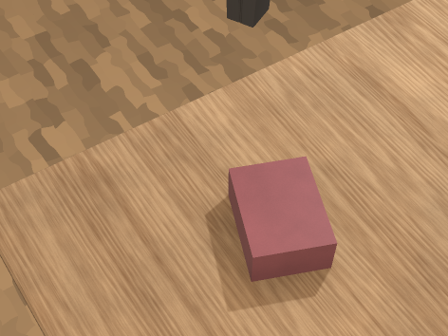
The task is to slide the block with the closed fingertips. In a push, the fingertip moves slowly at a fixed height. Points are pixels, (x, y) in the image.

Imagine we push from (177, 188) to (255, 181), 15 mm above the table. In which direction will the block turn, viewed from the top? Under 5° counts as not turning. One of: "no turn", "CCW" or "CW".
CW
